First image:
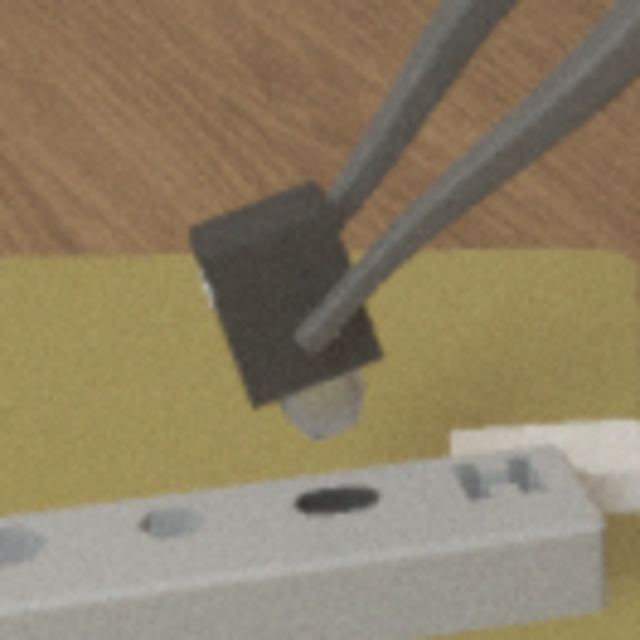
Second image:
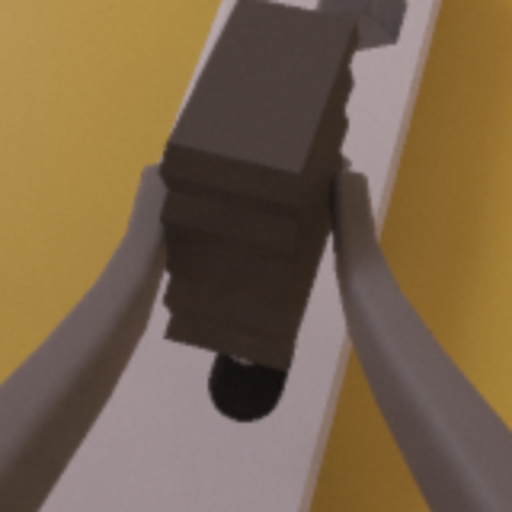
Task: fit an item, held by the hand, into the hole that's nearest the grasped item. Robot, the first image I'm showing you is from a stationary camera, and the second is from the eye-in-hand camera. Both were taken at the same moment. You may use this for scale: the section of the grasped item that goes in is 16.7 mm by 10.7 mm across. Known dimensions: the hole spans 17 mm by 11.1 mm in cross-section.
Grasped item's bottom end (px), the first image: [333, 425]
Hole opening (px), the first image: [336, 500]
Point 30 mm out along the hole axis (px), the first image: [330, 357]
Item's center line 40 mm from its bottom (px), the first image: [269, 250]
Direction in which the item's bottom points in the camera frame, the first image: [0.27, 0.86, 0.43]
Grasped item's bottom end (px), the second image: [253, 329]
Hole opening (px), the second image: [252, 363]
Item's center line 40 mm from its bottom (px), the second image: [265, 122]
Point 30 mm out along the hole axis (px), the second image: [254, 292]
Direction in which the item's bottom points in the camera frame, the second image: [-0.08, 0.77, 0.64]
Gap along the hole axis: 15.8 mm
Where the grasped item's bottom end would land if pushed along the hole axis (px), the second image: [252, 363]
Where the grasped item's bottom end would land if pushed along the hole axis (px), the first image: [337, 500]
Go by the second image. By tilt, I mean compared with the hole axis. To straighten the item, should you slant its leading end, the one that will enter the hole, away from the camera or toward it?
away
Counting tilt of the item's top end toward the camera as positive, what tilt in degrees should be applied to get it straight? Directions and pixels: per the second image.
16°
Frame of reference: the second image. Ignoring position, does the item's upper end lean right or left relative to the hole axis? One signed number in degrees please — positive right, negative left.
+1
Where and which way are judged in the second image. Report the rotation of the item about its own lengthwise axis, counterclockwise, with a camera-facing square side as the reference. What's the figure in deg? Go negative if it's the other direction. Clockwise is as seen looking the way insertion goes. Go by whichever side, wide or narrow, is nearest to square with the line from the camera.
-14
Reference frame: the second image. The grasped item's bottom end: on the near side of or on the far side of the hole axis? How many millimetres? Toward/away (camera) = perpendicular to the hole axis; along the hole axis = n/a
Near side, 0.1 mm
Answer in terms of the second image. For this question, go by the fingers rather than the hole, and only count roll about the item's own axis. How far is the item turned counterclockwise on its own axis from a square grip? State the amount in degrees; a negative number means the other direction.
-15
